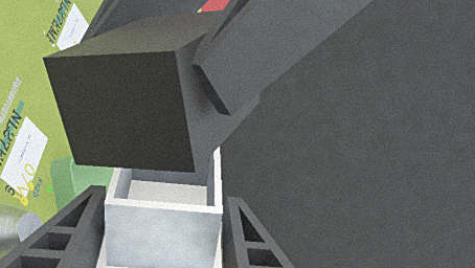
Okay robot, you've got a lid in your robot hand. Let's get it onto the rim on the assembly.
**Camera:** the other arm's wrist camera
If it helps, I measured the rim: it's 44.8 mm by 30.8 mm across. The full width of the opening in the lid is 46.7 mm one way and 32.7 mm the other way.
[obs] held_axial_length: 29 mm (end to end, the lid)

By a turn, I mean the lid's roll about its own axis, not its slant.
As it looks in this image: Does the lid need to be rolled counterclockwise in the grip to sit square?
no

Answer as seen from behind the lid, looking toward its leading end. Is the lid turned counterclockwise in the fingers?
yes

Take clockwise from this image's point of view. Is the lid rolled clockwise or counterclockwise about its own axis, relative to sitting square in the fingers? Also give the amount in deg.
counterclockwise, 23°

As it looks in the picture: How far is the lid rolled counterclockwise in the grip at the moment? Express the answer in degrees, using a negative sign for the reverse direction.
23
